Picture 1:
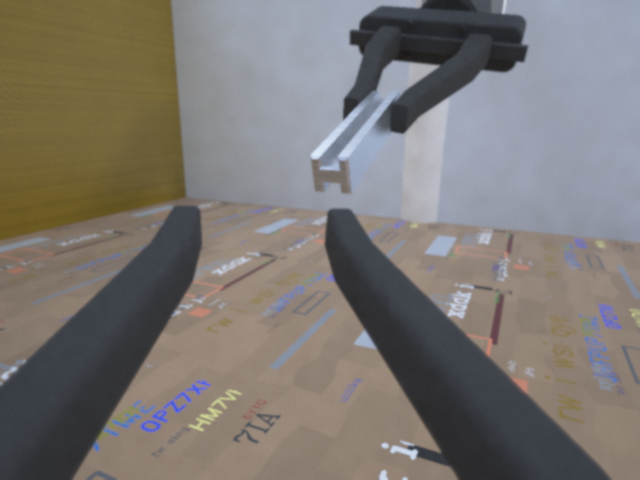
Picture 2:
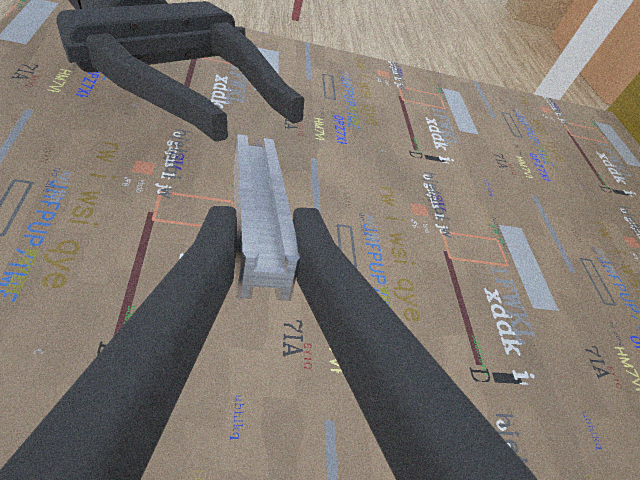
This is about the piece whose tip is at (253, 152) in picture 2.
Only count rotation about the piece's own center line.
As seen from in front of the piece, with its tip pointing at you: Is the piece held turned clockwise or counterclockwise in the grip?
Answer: counterclockwise
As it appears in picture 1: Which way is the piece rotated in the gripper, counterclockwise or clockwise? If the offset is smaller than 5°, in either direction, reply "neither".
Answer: counterclockwise
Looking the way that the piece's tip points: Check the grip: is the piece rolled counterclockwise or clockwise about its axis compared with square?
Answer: clockwise
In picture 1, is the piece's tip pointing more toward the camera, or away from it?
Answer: toward
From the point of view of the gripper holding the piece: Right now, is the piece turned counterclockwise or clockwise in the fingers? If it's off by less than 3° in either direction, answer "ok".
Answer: clockwise
